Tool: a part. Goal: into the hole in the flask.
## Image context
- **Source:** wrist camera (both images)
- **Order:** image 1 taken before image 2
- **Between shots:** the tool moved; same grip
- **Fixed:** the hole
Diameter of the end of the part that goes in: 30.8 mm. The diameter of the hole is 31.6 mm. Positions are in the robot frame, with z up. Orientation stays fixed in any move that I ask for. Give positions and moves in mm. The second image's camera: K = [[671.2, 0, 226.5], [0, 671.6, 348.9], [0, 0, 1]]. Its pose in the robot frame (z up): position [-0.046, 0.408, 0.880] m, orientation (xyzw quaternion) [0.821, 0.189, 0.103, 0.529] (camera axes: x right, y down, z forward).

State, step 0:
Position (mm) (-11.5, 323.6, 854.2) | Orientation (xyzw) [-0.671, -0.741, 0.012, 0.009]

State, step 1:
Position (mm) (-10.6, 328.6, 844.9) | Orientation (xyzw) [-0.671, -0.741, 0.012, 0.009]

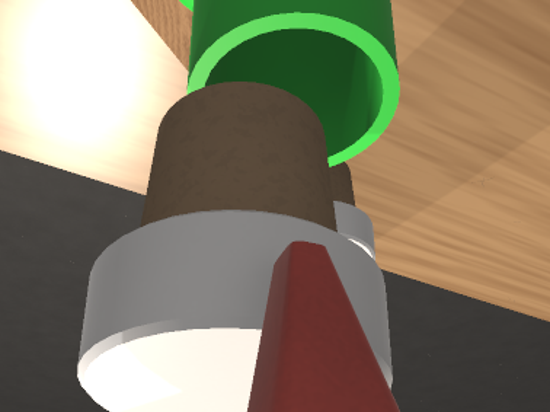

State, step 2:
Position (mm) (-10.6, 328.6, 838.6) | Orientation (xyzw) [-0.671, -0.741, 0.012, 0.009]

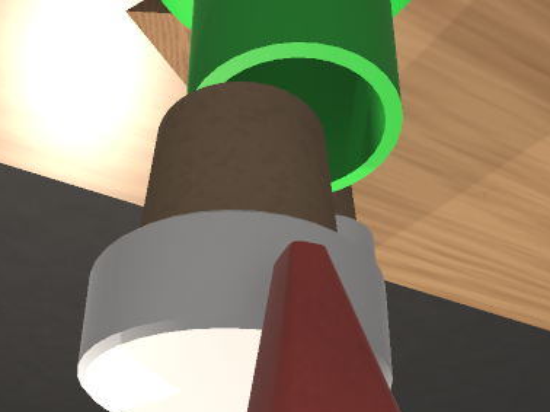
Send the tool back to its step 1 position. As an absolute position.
(-10.6, 328.6, 844.9)

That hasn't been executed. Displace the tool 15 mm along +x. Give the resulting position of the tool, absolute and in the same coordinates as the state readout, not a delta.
(4.4, 328.6, 838.6)

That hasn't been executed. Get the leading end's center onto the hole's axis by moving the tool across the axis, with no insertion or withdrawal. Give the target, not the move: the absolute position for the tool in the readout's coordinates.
(-1.7, 330.2, 838.6)

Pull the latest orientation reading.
[-0.671, -0.741, 0.012, 0.009]
